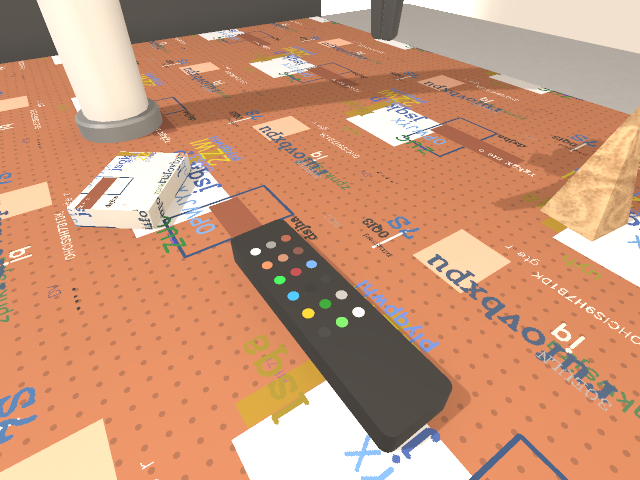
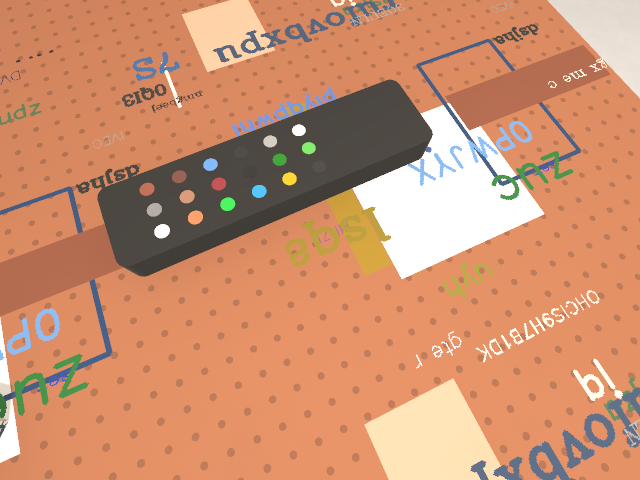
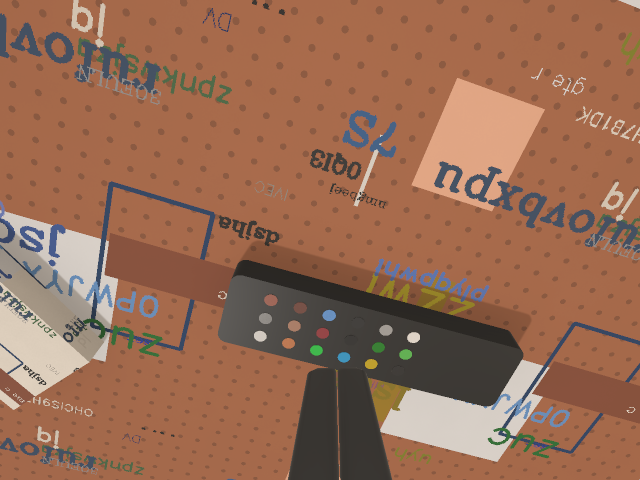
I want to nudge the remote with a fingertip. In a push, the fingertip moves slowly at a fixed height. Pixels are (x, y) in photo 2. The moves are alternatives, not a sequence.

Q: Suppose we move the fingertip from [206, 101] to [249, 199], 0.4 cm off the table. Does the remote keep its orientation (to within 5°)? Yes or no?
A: No

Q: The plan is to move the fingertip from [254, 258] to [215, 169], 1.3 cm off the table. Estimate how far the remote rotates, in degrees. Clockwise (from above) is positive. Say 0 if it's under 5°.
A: 24

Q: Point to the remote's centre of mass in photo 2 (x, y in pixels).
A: [274, 172]

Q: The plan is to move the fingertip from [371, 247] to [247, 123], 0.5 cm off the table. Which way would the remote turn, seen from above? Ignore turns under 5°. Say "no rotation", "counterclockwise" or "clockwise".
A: counterclockwise

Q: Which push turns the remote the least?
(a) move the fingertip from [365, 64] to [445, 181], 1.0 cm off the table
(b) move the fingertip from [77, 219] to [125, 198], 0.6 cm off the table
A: (b)

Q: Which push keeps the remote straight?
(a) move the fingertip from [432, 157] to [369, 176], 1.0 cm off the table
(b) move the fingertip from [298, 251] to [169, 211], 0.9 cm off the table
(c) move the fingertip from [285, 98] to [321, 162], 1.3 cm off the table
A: (a)

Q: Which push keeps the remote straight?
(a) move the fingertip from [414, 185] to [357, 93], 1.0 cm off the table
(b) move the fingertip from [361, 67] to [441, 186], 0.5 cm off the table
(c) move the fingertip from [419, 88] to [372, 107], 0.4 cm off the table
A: (c)

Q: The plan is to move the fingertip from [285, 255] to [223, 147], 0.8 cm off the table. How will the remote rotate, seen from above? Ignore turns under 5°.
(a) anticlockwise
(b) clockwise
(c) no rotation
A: b

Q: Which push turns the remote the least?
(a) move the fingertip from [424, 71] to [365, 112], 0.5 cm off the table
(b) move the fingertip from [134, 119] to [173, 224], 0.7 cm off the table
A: (a)
